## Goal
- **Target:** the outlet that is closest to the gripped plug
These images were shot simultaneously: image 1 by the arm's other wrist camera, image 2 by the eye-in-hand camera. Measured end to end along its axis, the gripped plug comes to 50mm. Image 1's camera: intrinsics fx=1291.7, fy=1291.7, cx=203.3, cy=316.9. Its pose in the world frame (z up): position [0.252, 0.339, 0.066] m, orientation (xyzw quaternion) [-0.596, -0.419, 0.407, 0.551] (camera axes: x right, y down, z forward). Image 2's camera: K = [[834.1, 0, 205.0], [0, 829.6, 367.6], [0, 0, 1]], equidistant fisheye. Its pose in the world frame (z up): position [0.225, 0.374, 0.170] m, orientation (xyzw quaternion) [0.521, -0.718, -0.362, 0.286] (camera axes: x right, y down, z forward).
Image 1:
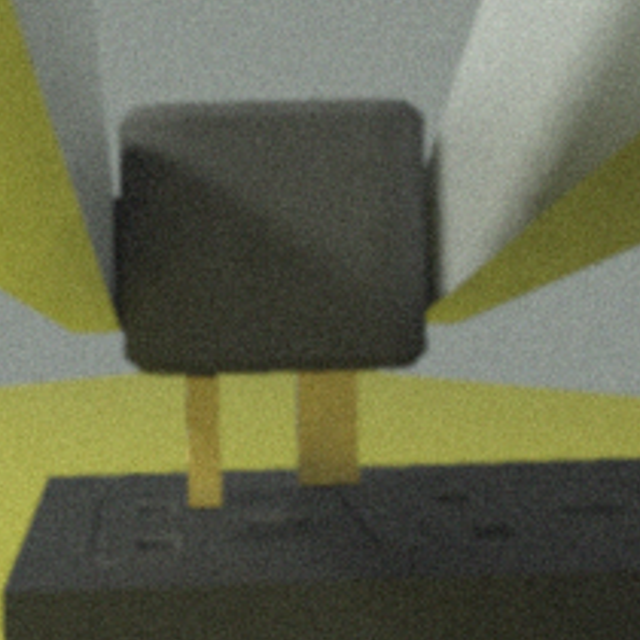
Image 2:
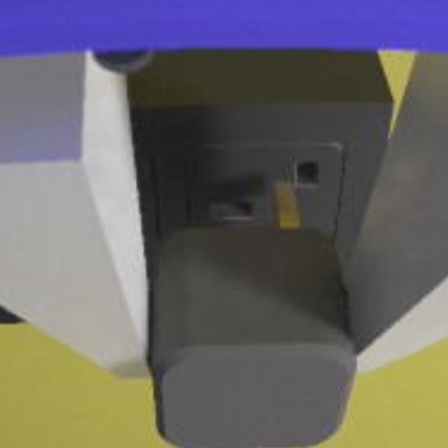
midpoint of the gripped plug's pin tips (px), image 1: [272, 486]
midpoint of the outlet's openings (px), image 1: [227, 521]
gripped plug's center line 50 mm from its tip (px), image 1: [265, 116]
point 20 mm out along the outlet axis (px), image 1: [224, 375]
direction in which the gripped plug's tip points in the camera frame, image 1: [0.02, 1.00, 0.06]
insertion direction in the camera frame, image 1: [0.02, 1.00, 0.06]
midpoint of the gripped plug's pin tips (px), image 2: [238, 225]
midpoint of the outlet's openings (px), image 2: [264, 210]
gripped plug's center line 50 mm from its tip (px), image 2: [253, 406]
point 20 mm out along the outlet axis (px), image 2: [271, 273]
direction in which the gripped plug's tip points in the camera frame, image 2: [-0.03, -0.82, 0.57]
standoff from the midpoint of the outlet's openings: 4.5 mm
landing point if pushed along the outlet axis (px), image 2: [237, 212]
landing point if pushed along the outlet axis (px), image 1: [273, 519]
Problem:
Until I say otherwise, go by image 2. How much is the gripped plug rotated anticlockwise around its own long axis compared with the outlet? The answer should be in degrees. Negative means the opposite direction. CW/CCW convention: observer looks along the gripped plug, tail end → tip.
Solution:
-1.4
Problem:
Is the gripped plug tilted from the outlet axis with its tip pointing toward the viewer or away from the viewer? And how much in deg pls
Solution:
0.0°
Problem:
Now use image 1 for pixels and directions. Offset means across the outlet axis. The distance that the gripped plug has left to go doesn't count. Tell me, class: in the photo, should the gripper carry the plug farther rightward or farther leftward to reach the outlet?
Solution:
It should carry it farther leftward.
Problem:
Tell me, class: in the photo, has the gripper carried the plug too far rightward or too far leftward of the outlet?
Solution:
It has carried it too far rightward.
